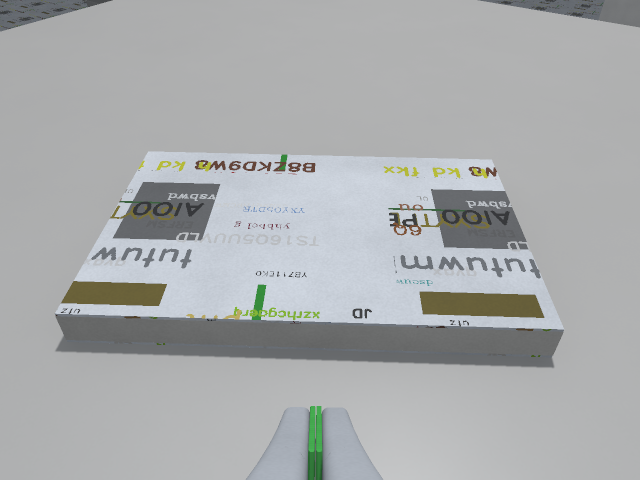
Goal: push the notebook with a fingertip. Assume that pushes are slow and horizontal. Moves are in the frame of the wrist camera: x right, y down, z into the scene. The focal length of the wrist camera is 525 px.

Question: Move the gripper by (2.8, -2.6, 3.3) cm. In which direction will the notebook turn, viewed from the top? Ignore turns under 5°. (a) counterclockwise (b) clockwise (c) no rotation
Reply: a

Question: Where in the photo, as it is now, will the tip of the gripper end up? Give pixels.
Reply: (407, 300)

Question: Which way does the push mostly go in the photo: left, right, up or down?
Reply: up
